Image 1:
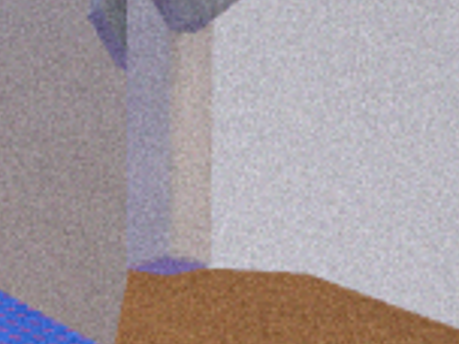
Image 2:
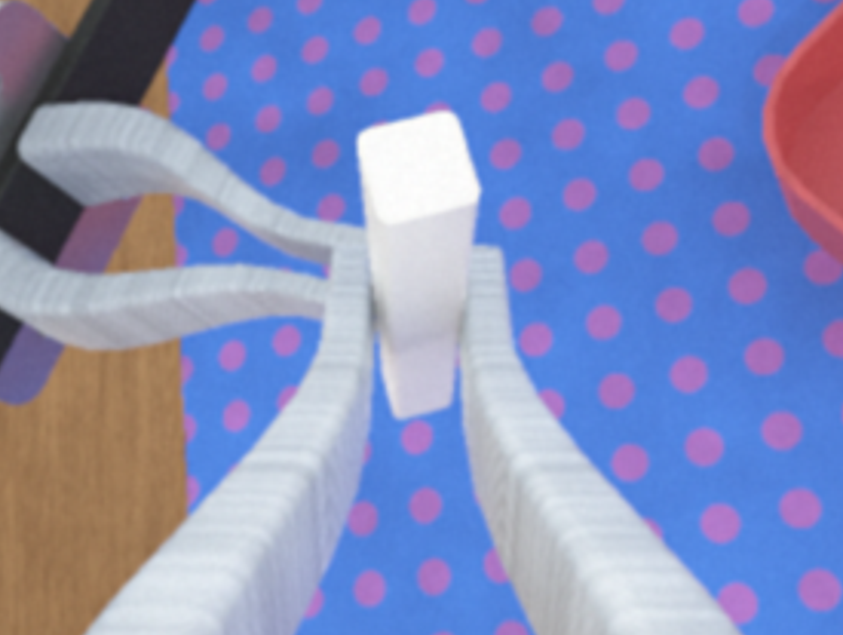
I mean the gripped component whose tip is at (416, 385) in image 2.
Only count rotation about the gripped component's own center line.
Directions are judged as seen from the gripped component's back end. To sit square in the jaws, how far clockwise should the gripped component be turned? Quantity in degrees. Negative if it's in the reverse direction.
16
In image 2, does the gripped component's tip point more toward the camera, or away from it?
away
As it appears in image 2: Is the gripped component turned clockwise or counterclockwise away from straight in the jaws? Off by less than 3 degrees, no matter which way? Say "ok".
counterclockwise
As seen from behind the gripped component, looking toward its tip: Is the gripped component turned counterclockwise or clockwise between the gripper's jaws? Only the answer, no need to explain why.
counterclockwise
